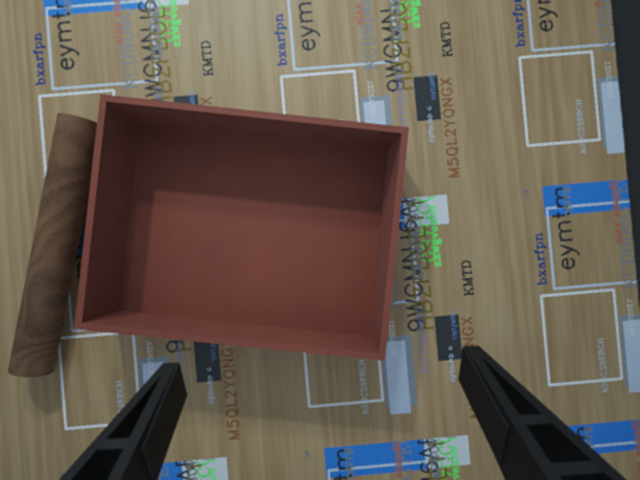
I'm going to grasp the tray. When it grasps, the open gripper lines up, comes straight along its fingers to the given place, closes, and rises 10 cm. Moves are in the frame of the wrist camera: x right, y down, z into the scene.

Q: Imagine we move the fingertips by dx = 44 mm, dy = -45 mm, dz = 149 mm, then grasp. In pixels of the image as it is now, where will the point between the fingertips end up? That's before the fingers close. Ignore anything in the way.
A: (387, 228)

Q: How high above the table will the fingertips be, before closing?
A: 24 mm

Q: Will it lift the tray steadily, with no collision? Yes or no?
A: Yes

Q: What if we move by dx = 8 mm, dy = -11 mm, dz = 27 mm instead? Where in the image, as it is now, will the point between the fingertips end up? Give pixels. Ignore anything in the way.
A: (343, 315)

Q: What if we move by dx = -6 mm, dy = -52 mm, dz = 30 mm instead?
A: (306, 200)
